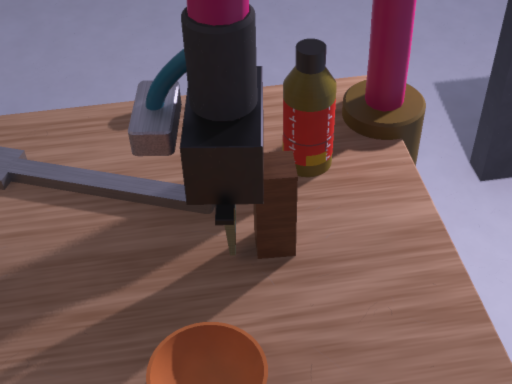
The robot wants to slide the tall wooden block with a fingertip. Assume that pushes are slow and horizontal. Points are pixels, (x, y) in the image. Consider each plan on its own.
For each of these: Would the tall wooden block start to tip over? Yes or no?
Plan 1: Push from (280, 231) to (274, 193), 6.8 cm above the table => Yes
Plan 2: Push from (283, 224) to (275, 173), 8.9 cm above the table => Yes
